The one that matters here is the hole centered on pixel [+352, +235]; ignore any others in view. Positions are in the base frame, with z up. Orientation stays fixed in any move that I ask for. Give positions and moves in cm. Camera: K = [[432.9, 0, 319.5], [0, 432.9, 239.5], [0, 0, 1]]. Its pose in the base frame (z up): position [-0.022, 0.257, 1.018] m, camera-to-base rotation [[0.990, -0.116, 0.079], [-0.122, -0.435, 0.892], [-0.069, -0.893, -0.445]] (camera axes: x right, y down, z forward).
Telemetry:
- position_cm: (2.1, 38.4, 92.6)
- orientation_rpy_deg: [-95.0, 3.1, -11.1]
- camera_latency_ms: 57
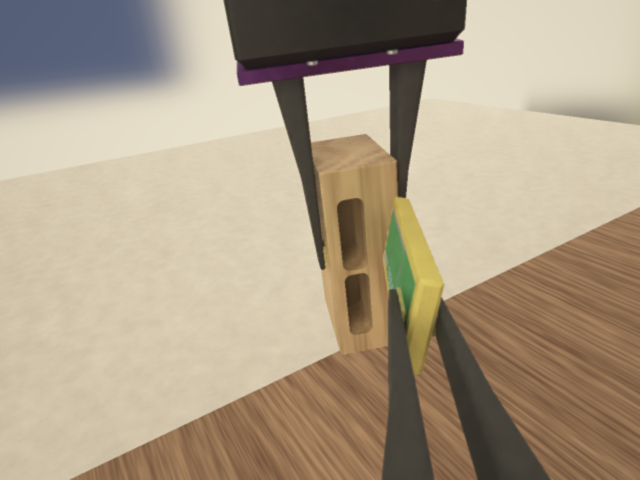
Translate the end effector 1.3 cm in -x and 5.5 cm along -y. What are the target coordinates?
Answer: (0.8, 32.9, 92.6)
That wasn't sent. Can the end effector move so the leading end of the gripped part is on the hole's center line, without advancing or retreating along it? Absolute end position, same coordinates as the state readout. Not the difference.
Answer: (-0.1, 38.3, 92.5)
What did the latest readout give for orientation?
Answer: [-95.0, 3.1, -11.1]
